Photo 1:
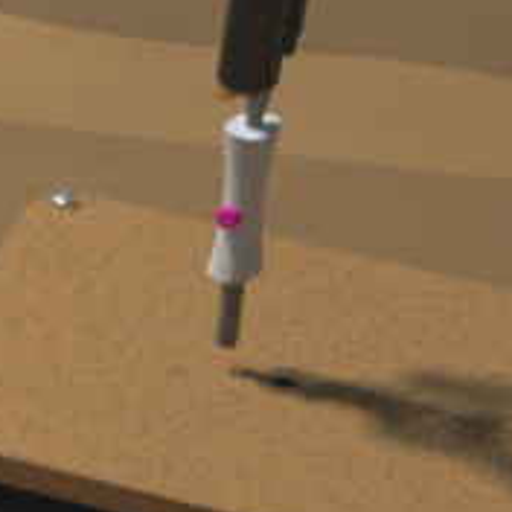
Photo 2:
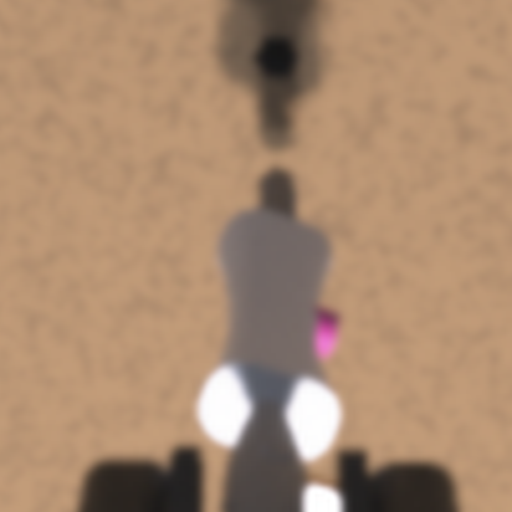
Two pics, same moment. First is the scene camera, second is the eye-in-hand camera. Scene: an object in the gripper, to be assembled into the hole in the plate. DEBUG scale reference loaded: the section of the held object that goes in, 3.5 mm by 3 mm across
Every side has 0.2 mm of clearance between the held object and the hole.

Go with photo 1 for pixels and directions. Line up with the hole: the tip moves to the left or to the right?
right
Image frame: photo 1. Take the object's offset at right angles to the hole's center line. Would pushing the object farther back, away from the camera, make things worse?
Yes
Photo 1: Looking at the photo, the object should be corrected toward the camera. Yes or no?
Yes
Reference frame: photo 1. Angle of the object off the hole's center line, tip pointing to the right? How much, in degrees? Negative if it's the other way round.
+2
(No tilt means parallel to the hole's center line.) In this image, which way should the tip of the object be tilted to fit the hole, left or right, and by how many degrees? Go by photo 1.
Left, 2 degrees
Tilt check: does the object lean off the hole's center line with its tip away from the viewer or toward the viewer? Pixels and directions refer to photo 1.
away
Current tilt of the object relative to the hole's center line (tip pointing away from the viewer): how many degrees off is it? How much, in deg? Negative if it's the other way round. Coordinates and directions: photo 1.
+3
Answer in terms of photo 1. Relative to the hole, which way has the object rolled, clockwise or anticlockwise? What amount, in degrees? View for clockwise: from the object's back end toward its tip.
Unclear from this view: somewhere between 29° clockwise and 1° anticlockwise. I'd look again from closer, or from another side.
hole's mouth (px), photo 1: (284, 382)
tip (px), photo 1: (225, 343)
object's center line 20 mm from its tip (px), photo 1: (239, 234)
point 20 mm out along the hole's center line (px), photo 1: (303, 271)
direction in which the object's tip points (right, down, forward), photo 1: [0.01, 0.86, 0.51]
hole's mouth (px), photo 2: (276, 57)
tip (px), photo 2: (277, 183)
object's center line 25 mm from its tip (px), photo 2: (272, 317)
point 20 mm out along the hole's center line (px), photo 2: (259, 143)
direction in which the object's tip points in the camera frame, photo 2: [0.02, -0.46, 0.89]
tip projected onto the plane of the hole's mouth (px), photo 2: (281, 162)
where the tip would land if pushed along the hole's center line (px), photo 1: (221, 368)
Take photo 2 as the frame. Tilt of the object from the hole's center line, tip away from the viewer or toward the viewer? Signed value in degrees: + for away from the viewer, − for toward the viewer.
-1
